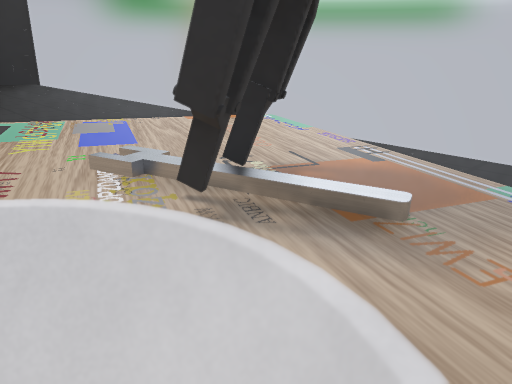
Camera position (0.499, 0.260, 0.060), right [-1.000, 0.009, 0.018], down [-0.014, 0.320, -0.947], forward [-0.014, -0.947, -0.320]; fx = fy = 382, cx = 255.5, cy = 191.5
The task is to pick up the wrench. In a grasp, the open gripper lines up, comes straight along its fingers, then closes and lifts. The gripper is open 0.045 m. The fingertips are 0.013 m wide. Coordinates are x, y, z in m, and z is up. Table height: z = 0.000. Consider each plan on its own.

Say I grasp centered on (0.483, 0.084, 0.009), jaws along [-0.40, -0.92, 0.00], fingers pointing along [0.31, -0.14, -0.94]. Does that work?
Yes.

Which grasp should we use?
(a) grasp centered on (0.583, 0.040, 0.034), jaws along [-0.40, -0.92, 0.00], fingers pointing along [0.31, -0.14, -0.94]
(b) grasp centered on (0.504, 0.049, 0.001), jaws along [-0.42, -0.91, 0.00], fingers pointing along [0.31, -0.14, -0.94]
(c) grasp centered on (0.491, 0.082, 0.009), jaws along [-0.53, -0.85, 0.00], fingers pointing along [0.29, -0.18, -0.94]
(c)

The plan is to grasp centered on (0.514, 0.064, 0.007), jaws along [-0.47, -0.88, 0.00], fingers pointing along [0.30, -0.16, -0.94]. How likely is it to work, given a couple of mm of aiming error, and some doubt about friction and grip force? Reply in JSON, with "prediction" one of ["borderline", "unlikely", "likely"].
{"prediction": "likely"}

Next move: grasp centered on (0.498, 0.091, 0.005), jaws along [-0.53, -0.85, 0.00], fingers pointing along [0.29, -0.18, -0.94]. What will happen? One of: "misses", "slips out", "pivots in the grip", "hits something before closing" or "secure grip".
secure grip

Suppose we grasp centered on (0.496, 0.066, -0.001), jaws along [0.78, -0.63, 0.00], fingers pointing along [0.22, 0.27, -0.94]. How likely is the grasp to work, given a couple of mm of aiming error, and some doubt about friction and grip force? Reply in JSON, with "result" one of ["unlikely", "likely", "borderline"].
{"result": "unlikely"}

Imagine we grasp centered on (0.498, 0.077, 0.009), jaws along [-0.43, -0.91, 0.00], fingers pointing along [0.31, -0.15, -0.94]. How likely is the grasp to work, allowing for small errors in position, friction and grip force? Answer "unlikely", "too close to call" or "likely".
too close to call

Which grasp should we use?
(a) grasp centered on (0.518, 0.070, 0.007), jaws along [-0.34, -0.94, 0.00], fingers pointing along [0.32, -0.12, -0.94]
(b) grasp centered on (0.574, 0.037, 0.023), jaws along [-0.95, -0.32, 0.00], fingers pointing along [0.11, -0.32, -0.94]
(a)
